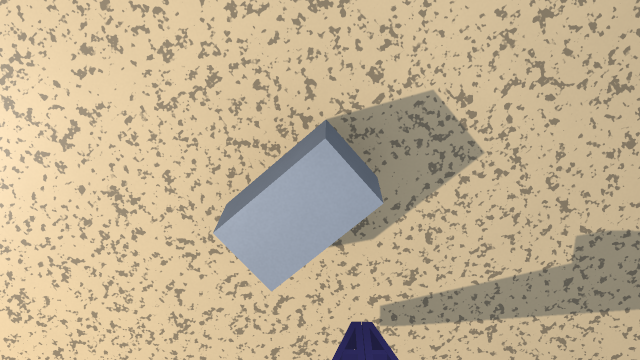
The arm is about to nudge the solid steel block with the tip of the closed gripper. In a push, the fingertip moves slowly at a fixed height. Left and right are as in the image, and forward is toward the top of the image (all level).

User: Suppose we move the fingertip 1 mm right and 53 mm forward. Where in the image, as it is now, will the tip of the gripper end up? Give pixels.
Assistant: (370, 172)

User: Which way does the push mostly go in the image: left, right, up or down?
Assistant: up

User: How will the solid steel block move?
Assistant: It slides, and turns counterclockwise by about 25° (seen from above).

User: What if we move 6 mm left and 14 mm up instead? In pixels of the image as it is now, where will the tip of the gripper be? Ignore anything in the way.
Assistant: (344, 357)
